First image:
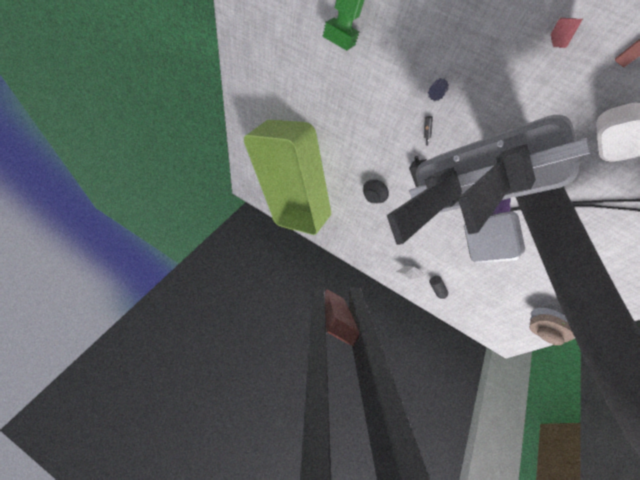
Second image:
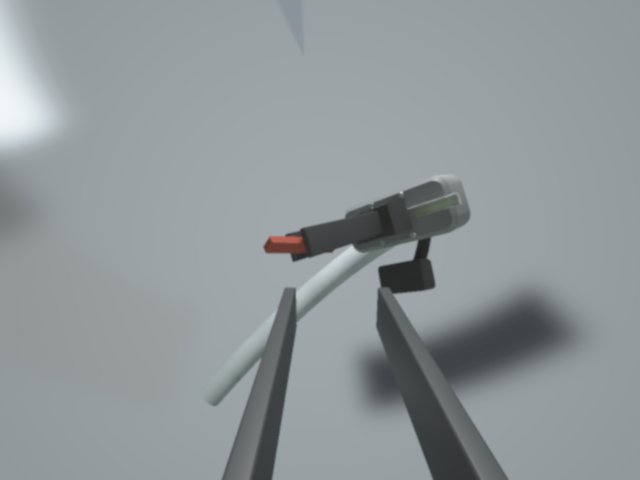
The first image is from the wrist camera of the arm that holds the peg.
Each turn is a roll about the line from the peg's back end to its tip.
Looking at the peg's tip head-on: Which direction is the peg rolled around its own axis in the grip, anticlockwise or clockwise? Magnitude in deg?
Anticlockwise, 30°
